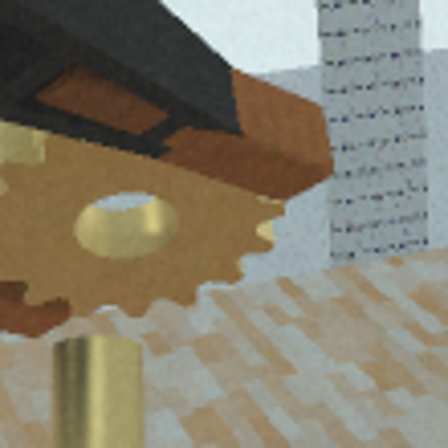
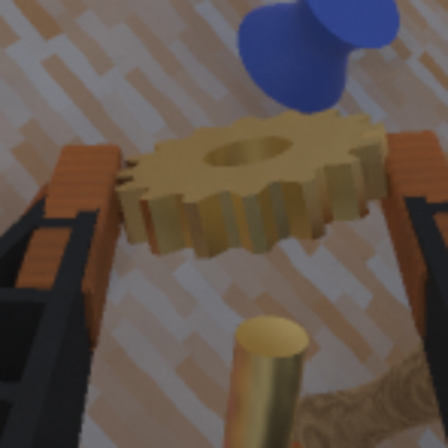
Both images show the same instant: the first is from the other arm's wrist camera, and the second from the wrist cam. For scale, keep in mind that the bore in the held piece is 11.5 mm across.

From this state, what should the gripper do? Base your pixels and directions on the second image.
Tilt the held piece's back end 17° to the right and 8° toward the viewer, pivoting on its leading end. Move the held piece 3.9 mm to the right and 7.0 mm toward the viewer. Then guide it straight on.
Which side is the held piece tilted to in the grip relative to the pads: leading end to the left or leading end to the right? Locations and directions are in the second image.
Right
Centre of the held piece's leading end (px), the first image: [126, 226]
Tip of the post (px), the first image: [96, 348]
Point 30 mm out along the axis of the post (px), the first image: [94, 82]
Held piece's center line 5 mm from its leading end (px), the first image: [122, 192]
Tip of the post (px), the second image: [272, 336]
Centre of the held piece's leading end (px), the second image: [257, 203]
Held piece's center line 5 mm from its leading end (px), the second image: [250, 167]
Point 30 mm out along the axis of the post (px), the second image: [299, 128]
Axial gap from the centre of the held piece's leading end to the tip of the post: 15.8 mm
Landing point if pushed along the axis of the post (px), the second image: [246, 303]
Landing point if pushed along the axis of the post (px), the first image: [129, 366]
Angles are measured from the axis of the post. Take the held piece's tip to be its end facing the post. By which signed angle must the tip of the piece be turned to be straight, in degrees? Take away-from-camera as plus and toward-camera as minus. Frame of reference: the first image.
+18°
